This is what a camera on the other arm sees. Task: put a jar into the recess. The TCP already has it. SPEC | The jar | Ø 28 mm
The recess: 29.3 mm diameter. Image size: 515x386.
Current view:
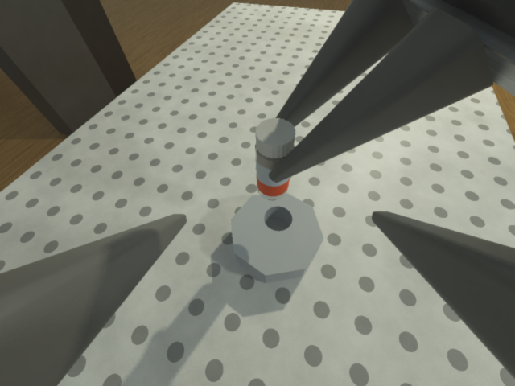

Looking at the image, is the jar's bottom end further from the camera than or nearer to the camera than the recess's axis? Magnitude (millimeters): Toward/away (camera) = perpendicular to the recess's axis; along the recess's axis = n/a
Further, 6.3 mm

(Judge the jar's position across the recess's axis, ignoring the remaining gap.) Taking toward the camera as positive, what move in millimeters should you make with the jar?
6.3 mm
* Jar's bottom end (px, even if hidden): (272,188)
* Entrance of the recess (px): (278,218)
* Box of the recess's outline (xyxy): [264, 206, 292, 230]
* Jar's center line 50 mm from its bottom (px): (274,149)
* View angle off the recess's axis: 30°
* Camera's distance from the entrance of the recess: 24.1 cm
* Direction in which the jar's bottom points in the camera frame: [0.02, 0.55, 0.84]
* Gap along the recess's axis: 42.1 mm
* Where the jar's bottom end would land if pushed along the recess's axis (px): (271,212)
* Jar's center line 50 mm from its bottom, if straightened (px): (273,147)
